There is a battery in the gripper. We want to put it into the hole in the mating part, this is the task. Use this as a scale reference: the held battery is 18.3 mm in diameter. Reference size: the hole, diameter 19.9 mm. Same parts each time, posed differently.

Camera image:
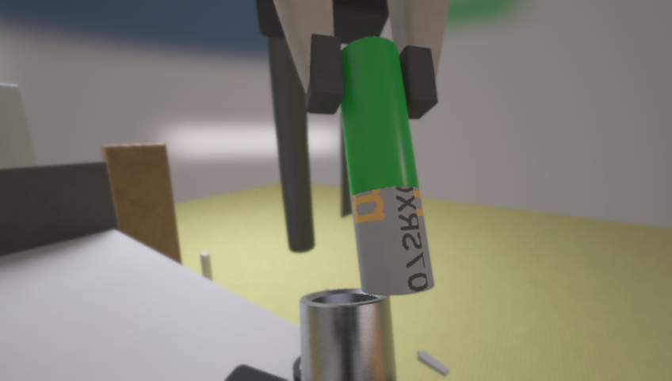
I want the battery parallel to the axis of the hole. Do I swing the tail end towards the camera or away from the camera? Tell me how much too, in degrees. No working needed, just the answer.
away, 1°
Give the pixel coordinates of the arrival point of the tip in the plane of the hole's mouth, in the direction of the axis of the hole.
(398, 301)
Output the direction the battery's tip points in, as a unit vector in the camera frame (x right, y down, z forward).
[0.10, 0.98, -0.17]

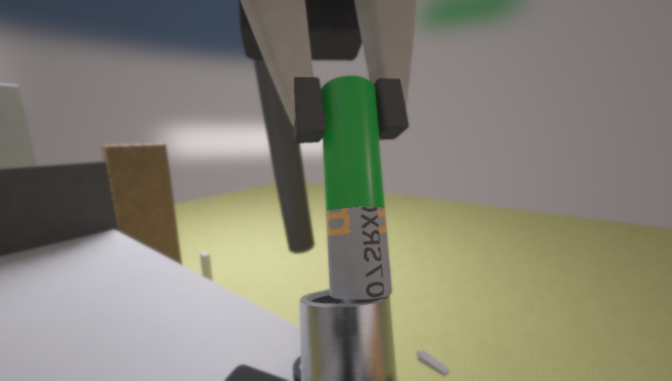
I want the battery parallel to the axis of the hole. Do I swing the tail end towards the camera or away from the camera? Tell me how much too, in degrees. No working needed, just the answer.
0°
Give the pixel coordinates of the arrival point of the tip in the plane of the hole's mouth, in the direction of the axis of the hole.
(360, 294)
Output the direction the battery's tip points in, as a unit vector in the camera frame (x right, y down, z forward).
[0.05, 0.98, -0.18]

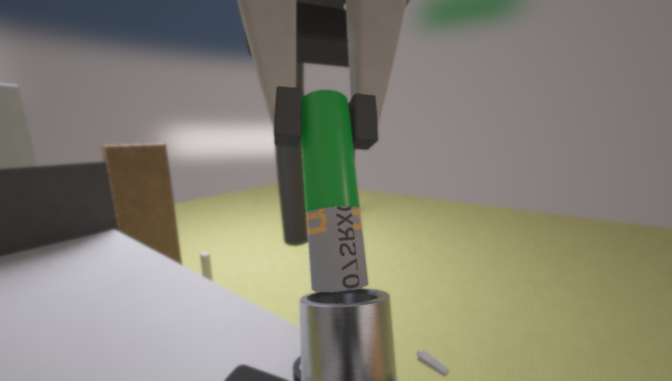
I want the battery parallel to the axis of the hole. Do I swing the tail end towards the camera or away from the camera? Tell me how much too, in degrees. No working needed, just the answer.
towards, 2°
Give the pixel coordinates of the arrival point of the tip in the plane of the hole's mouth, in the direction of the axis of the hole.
(340, 291)
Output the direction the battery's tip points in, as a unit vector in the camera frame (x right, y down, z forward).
[0.09, 0.97, -0.22]

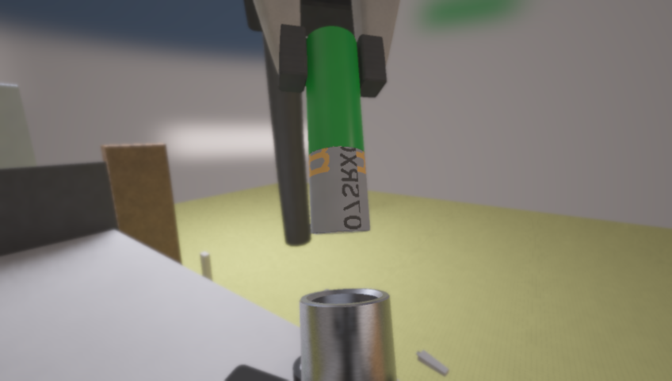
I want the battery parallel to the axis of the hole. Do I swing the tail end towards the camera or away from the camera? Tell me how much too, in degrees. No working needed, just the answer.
0°
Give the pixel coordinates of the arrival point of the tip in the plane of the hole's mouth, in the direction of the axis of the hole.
(344, 295)
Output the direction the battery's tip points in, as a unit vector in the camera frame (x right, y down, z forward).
[0.05, 0.98, -0.18]

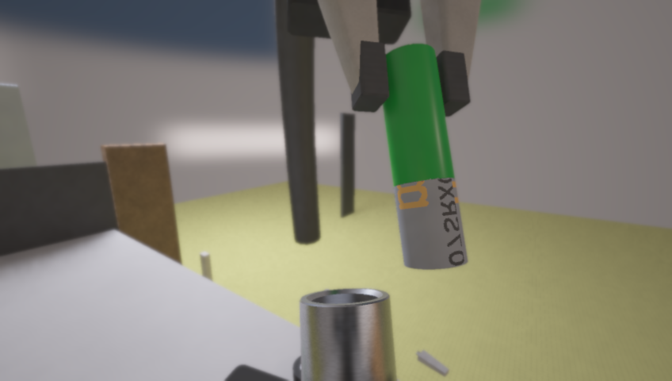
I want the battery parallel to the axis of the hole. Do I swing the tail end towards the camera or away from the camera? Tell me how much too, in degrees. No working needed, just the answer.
away, 5°
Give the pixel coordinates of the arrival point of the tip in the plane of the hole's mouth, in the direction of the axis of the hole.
(438, 290)
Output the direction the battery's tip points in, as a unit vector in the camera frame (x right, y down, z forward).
[0.11, 0.99, -0.10]

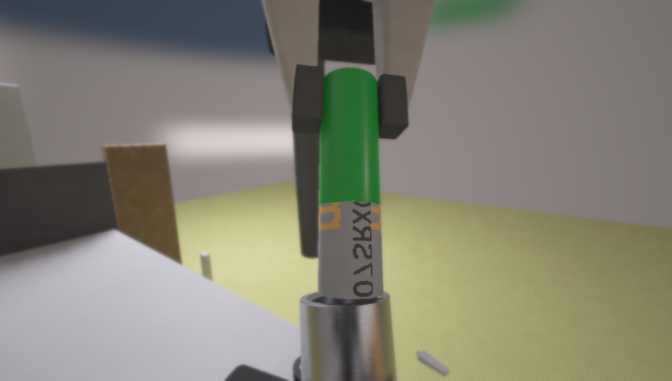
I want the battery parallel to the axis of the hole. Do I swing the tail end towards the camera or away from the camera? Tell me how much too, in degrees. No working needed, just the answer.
towards, 2°
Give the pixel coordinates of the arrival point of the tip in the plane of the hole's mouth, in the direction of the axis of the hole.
(350, 298)
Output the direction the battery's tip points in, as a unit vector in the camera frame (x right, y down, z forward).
[0.00, 0.98, -0.21]

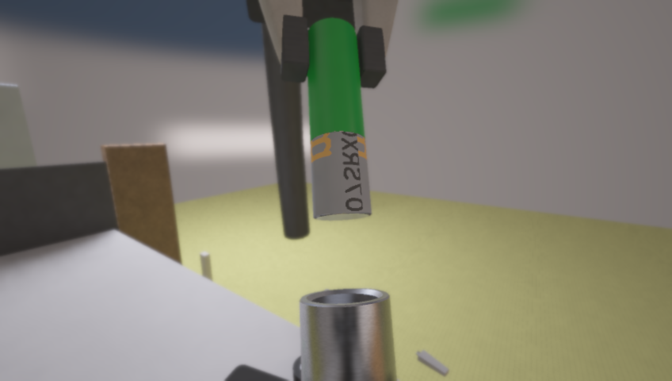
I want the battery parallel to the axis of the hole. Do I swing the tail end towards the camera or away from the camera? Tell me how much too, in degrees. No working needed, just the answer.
towards, 2°
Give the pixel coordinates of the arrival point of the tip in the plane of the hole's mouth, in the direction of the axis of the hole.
(347, 295)
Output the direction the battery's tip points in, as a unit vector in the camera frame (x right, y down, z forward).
[0.06, 0.98, -0.21]

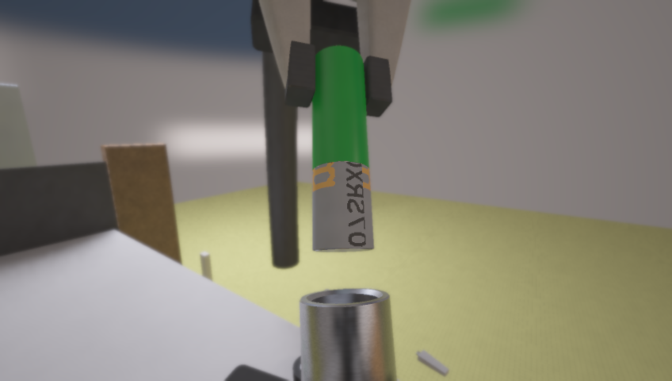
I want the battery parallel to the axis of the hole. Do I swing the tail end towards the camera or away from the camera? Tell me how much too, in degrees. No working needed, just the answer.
towards, 5°
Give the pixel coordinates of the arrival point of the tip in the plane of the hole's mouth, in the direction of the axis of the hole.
(345, 296)
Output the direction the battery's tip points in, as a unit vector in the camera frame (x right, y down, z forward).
[0.02, 0.96, -0.26]
